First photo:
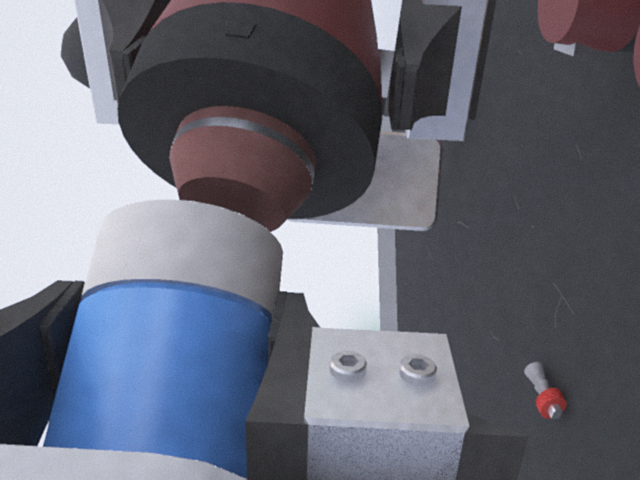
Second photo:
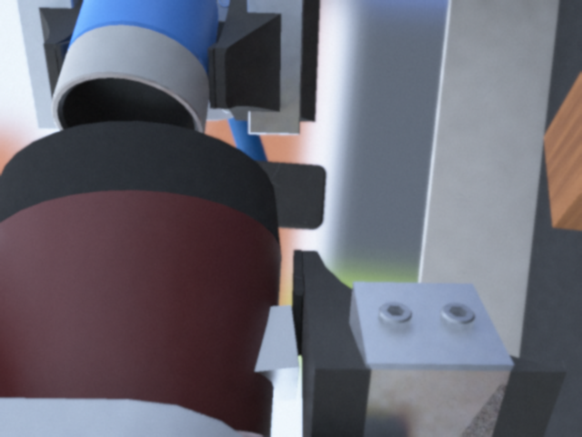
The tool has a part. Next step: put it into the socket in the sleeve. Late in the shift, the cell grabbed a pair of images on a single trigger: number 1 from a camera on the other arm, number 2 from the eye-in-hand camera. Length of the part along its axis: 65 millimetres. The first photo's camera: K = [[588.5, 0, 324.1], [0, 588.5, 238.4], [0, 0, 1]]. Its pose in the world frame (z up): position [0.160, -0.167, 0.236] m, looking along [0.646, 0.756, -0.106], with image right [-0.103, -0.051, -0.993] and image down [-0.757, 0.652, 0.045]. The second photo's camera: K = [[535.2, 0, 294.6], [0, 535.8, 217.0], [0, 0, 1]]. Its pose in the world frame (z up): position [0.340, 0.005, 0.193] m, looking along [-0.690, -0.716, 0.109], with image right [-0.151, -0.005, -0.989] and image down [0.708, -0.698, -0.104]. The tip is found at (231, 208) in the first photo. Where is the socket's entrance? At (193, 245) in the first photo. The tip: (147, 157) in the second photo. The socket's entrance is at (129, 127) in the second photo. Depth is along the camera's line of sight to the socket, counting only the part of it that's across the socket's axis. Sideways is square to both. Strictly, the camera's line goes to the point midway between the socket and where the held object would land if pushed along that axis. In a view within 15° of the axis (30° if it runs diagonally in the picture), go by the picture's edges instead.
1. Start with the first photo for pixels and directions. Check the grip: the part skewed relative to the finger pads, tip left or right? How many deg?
left, 6°
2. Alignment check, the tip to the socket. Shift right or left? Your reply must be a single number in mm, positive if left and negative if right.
6
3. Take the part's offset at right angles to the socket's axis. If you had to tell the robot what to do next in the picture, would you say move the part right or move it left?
I'd say move it left.
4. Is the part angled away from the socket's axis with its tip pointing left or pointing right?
left
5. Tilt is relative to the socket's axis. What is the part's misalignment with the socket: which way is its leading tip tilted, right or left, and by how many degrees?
Left, 6 degrees
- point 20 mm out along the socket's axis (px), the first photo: (207, 164)
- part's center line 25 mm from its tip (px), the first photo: (256, 117)
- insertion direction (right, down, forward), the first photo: [-0.05, 0.89, -0.46]
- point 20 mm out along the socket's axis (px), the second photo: (115, 195)
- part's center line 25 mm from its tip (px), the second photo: (143, 251)
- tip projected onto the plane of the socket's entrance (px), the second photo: (153, 123)
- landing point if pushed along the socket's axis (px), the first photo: (225, 250)
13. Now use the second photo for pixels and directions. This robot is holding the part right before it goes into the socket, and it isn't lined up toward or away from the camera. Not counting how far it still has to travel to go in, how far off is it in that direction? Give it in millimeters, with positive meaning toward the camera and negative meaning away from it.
+4 mm
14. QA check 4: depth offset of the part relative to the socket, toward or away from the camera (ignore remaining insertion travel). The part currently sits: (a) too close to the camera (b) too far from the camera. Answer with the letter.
a
